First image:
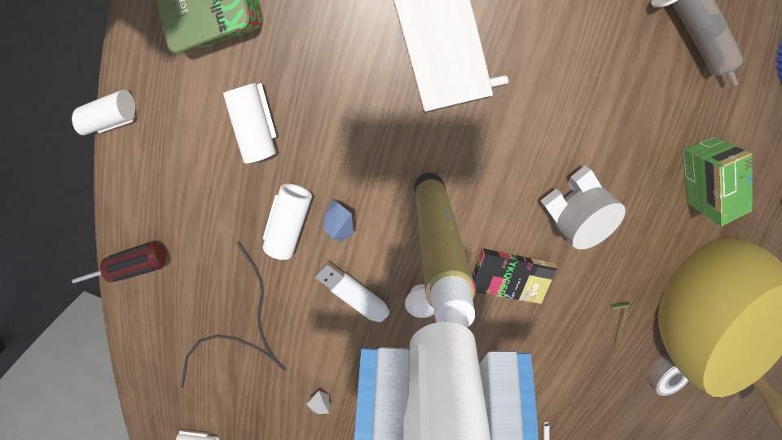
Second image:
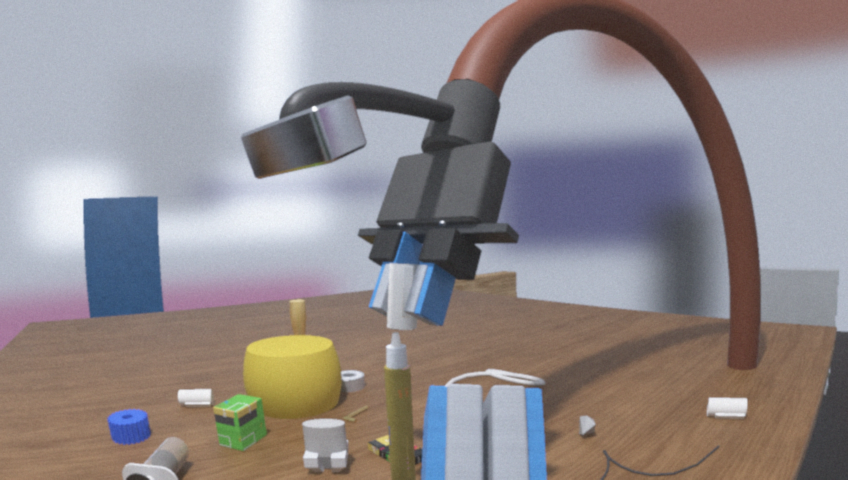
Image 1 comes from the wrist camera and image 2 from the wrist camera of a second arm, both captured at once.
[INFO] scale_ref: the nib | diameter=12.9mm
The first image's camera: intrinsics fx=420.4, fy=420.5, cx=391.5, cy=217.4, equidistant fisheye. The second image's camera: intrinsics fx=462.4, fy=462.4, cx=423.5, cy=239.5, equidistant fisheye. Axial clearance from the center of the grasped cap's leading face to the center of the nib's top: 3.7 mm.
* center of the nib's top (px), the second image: (395, 333)

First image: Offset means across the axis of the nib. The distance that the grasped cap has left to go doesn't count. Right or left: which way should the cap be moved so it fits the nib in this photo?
right

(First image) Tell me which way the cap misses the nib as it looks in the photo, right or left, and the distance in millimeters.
Left, 5 millimeters
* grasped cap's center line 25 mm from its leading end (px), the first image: (449, 422)
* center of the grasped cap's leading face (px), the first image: (442, 344)

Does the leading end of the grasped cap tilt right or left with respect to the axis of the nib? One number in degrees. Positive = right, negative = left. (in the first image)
2
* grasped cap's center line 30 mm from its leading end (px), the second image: (404, 277)
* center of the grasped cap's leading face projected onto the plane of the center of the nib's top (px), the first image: (441, 335)

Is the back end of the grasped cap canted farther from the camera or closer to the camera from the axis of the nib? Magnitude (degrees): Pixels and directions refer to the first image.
farther, 6°
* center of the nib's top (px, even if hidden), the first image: (458, 333)
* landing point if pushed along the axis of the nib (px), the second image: (402, 333)
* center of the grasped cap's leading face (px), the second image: (402, 327)

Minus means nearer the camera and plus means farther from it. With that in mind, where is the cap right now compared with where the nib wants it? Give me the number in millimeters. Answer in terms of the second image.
-3 mm

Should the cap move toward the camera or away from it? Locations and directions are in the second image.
away
